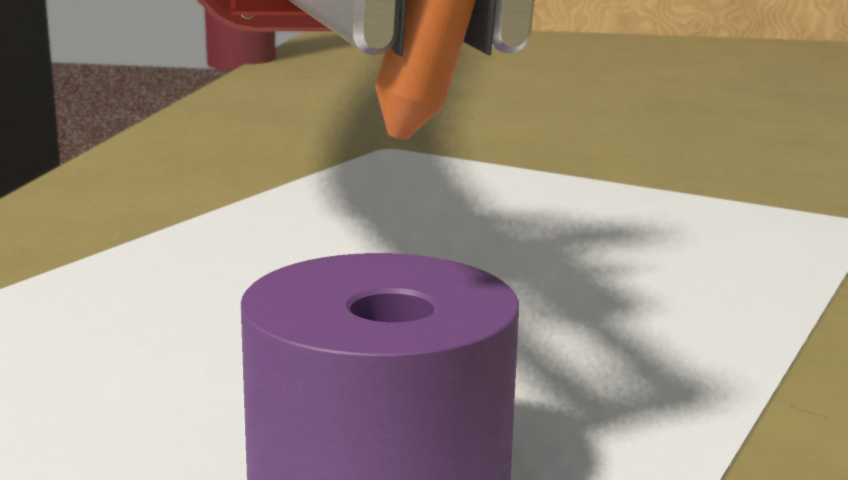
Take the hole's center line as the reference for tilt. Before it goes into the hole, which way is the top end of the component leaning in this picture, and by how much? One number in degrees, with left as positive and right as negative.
-16°
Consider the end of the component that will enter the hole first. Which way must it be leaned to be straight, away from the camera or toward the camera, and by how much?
Away from the camera, 6°
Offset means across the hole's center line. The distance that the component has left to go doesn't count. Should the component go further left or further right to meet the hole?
left
